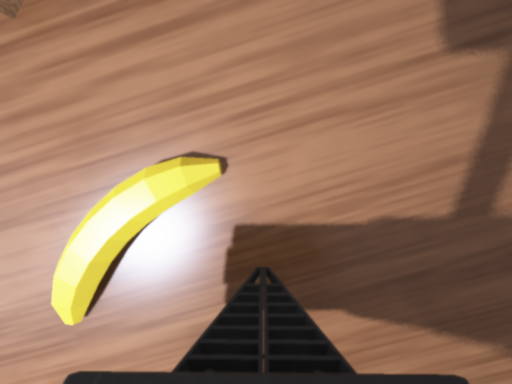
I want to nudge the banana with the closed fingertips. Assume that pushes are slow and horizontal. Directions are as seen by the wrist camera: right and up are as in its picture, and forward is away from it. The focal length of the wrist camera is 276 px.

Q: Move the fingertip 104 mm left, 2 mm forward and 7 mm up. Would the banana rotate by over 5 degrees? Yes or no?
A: Yes
